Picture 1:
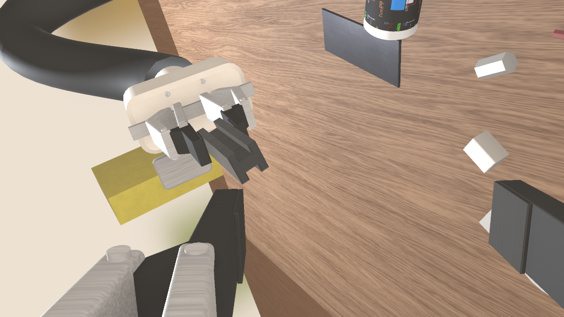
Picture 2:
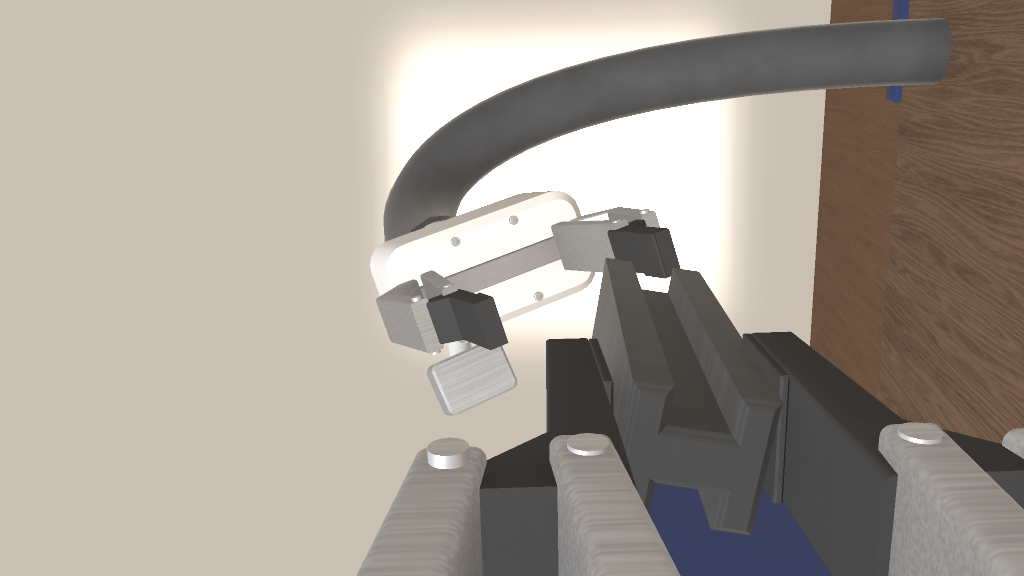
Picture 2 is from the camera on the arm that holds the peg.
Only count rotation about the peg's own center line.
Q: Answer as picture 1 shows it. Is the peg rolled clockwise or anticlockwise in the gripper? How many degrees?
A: Anticlockwise, 9°
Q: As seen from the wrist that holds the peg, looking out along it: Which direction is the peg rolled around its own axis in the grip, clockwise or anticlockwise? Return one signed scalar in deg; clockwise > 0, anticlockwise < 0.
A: +9
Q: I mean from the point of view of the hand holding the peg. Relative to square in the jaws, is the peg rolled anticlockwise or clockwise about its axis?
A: Clockwise
